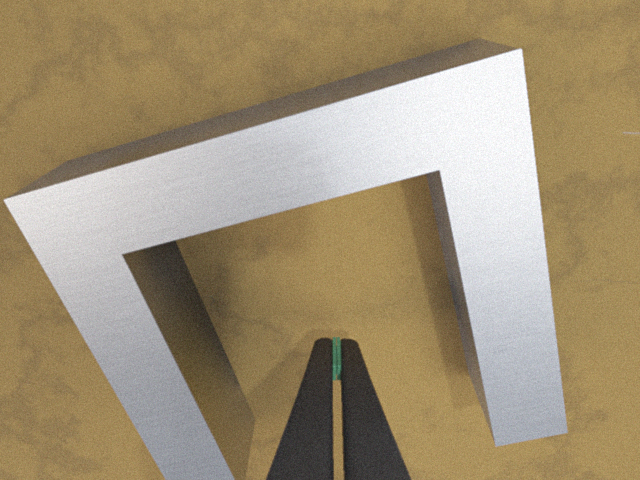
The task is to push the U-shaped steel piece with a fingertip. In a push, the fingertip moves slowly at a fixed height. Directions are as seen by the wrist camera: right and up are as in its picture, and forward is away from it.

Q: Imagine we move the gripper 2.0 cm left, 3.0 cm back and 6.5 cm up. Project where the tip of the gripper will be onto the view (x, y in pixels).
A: [266, 122]

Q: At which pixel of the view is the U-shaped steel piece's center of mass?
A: [304, 261]

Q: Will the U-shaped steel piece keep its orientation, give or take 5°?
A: Yes.
